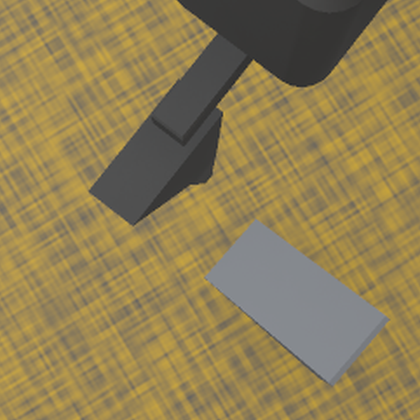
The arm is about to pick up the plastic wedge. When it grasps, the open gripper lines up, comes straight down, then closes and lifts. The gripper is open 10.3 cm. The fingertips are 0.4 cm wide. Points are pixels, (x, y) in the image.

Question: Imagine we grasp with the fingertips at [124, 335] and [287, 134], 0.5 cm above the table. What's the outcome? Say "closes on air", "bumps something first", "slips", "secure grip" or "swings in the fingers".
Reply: closes on air
